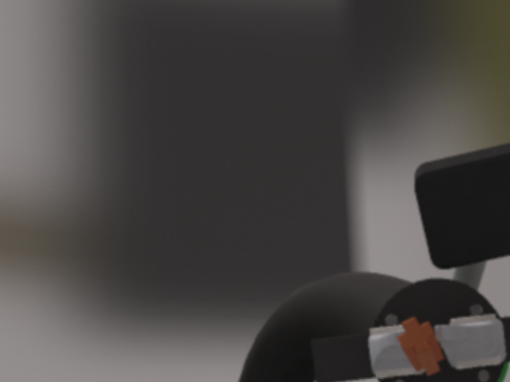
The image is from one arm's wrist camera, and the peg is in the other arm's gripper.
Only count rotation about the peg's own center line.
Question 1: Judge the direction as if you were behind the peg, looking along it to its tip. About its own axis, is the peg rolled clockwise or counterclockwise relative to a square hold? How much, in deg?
clockwise, 18.7°
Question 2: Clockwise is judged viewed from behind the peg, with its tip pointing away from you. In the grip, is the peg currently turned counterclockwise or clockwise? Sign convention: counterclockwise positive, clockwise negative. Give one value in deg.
-18.7
